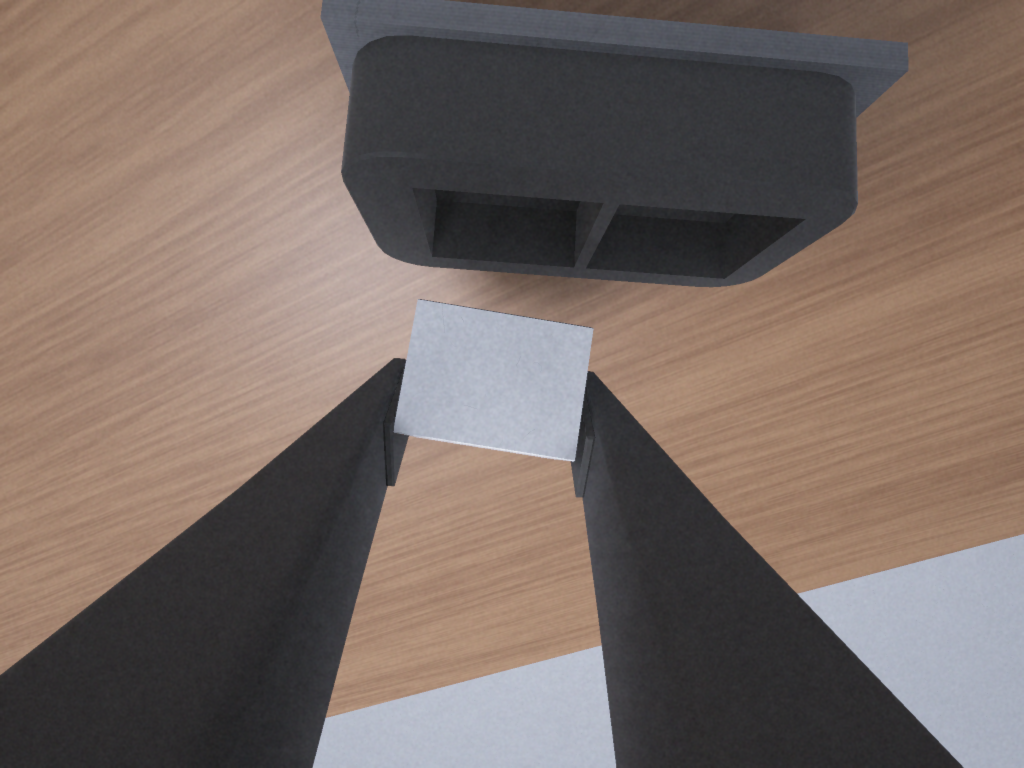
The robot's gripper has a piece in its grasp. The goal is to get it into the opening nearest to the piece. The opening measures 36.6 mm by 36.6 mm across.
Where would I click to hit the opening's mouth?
(505, 233)

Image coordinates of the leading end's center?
(503, 332)

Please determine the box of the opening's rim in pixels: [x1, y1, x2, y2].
[412, 187, 603, 267]

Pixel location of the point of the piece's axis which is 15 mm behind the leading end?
(493, 395)

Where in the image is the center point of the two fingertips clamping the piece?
(492, 390)

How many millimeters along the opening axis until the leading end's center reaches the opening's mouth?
20.8 mm

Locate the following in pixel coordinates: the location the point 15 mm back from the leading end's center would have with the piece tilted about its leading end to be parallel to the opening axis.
(499, 396)

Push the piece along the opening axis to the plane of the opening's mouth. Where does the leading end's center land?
(509, 246)

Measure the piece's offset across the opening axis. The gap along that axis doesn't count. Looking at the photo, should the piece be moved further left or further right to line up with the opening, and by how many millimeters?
Further left, 1.1 mm

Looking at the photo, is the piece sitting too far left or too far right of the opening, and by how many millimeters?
Too far right, 1.1 mm

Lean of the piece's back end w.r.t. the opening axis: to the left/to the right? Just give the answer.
left

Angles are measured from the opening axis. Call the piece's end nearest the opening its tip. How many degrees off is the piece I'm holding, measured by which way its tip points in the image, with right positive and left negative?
5°

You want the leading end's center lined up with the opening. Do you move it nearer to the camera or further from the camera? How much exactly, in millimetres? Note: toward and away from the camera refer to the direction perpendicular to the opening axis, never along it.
7.4 mm nearer
